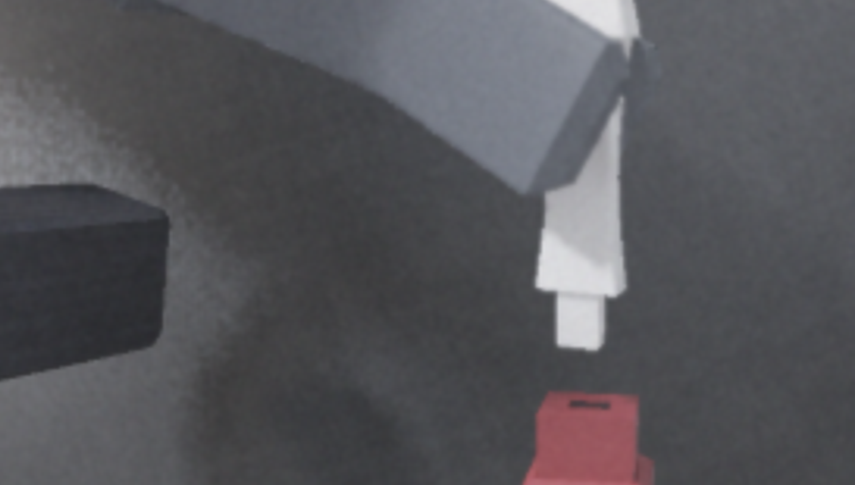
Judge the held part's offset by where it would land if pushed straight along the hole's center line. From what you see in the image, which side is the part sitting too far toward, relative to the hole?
The left
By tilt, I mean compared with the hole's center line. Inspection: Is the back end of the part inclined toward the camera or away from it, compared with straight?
The back end is inclined 3° toward the camera.
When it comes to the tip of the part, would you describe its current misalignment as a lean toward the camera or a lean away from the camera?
Away
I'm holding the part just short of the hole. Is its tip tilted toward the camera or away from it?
Away from the camera.
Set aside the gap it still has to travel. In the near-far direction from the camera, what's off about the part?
It's too near the camera.
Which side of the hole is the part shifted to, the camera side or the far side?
The camera side, 2.6 mm.
